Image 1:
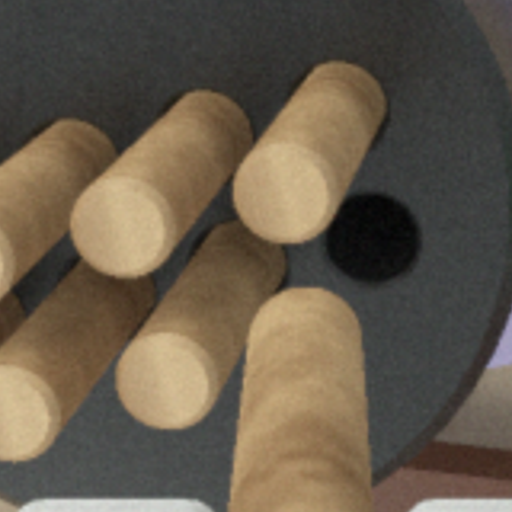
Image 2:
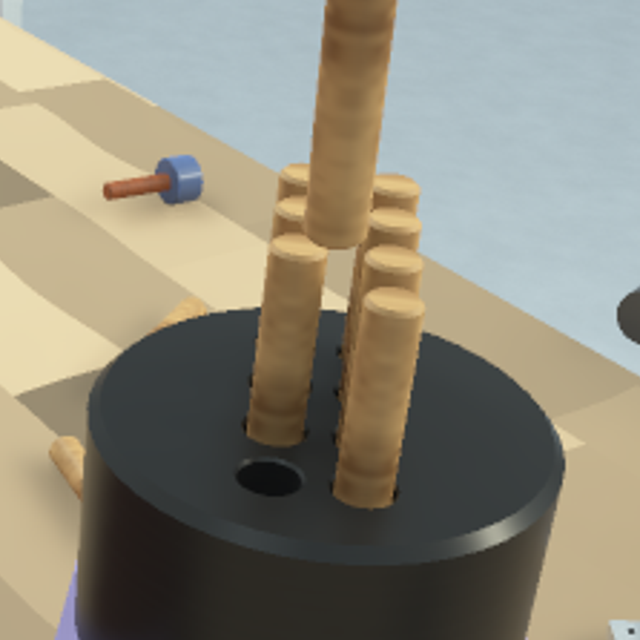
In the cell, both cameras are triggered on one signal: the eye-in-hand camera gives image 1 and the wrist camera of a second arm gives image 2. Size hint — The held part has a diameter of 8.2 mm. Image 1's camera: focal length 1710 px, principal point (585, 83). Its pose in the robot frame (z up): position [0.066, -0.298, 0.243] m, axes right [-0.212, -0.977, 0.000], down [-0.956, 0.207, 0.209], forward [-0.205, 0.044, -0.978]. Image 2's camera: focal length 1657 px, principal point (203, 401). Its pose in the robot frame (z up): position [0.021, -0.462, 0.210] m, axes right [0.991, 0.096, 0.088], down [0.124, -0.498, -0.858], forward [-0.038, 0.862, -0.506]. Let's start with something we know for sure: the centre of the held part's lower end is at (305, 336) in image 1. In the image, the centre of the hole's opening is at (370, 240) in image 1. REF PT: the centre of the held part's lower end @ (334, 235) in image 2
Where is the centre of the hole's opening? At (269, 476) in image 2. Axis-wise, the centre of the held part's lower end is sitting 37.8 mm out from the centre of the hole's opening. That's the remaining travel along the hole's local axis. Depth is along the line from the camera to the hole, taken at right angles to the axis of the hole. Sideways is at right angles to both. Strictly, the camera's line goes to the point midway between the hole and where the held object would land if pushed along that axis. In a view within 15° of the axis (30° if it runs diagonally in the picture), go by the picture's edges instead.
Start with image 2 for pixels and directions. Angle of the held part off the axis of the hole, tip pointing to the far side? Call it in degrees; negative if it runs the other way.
8.5
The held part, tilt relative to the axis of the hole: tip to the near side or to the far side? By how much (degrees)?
8.5° to the far side
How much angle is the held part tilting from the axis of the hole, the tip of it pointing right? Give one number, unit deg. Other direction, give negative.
1.4
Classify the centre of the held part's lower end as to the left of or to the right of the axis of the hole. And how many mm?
4.3 mm right
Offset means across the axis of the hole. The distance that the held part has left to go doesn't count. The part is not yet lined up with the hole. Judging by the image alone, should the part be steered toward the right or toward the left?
Toward the left
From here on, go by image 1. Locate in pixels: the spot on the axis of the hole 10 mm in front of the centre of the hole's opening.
(357, 273)
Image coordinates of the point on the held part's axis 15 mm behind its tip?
(303, 416)
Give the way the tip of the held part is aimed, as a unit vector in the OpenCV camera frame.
[-0.15, -0.20, 0.97]
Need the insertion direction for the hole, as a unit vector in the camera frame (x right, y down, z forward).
[0.00, -0.21, 0.98]
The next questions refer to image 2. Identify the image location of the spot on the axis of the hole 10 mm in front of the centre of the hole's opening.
(277, 414)
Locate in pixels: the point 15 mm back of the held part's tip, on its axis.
(346, 131)
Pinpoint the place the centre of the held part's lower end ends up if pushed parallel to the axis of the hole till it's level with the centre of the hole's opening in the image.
(299, 483)
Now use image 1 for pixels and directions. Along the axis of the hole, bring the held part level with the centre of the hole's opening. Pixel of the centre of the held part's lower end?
(368, 196)
